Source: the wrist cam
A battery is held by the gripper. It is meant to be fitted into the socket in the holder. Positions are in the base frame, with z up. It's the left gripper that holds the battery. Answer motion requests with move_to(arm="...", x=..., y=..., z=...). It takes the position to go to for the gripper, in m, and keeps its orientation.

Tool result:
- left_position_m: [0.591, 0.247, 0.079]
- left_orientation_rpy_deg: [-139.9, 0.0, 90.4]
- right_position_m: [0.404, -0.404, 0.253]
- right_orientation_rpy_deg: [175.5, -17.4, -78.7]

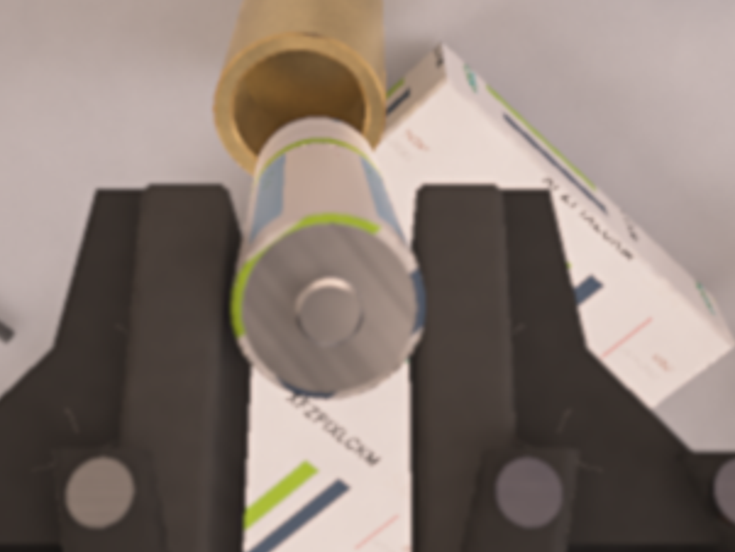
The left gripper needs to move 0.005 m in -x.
move_to(arm="left", x=0.586, y=0.247, z=0.079)
